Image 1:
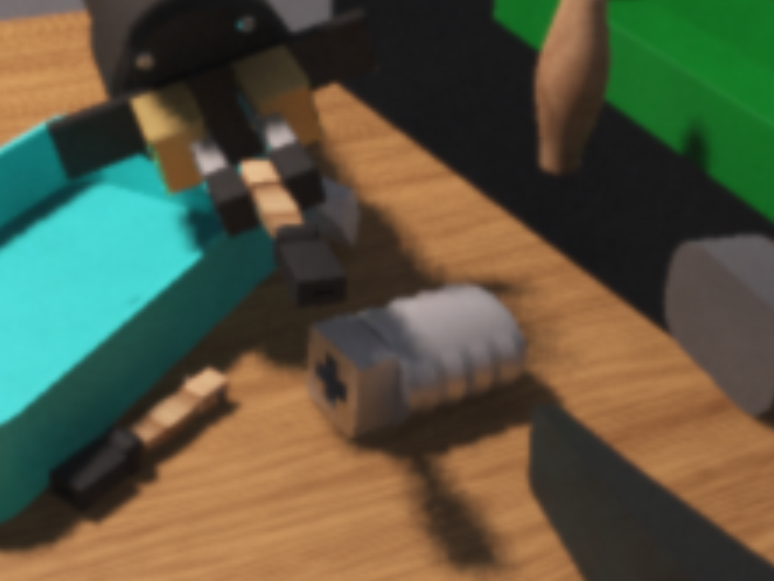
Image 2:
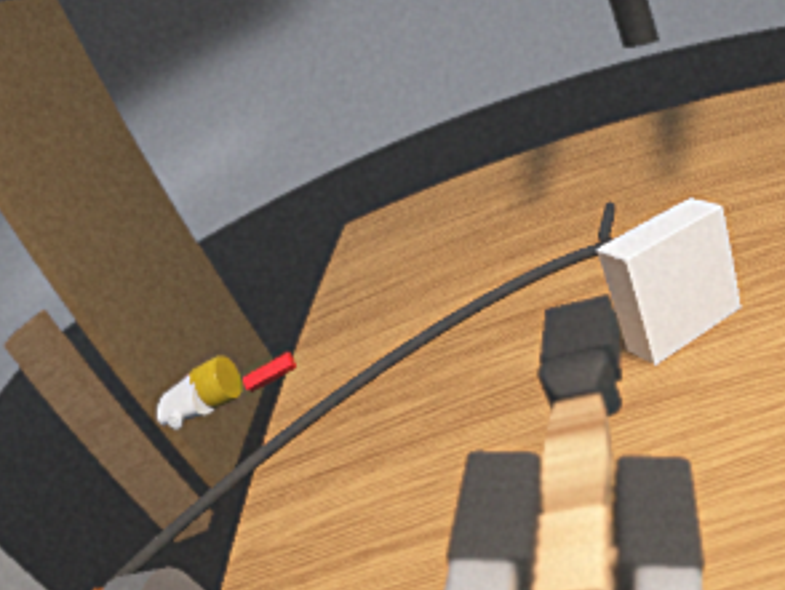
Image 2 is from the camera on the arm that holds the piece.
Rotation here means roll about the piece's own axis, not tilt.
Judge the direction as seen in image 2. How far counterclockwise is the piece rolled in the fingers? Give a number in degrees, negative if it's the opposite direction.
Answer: 17
